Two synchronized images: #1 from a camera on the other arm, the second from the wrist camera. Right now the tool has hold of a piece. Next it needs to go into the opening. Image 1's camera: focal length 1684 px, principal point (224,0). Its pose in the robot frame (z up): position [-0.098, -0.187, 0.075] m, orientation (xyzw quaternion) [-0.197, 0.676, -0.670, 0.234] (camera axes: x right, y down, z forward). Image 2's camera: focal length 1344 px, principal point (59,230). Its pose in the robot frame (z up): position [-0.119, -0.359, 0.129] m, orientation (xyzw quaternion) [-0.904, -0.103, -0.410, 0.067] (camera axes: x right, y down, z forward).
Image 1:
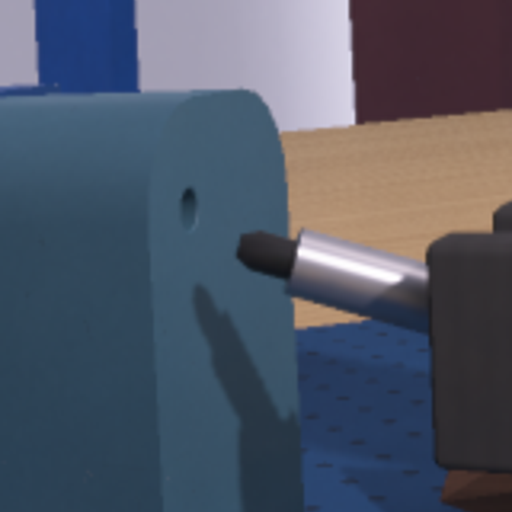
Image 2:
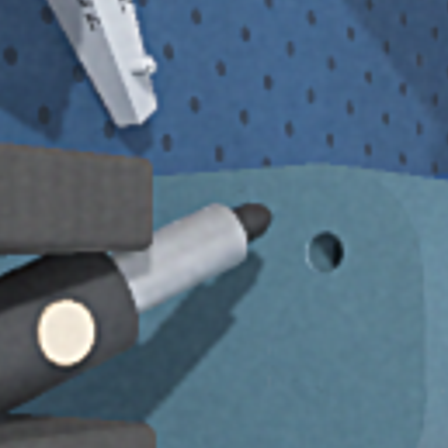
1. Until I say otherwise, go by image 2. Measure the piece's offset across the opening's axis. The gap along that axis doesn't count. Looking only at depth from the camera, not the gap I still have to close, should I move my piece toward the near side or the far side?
Toward the near side.
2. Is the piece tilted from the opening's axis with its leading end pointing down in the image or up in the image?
up
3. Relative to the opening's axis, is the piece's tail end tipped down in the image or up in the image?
down
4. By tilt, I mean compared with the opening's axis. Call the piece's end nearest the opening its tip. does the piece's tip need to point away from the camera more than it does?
yes
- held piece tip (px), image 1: (238,245)
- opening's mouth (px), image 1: (189,209)
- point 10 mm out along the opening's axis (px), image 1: (278,209)
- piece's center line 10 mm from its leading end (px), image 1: (333,272)
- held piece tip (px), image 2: (264,214)
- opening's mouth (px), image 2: (324,252)
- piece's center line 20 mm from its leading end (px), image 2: (118,286)
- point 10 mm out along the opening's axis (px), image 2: (275,250)
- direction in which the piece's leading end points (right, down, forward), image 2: [0.81, -0.37, 0.46]
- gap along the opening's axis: 7 mm
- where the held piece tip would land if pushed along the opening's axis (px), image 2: (298,217)
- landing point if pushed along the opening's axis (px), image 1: (174,245)
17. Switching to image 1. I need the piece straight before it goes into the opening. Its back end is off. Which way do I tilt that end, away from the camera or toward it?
Toward the camera.
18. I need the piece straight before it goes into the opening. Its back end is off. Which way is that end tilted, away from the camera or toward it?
Away from the camera.
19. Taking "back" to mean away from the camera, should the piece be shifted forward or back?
back
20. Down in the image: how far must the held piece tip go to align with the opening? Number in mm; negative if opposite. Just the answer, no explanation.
-4
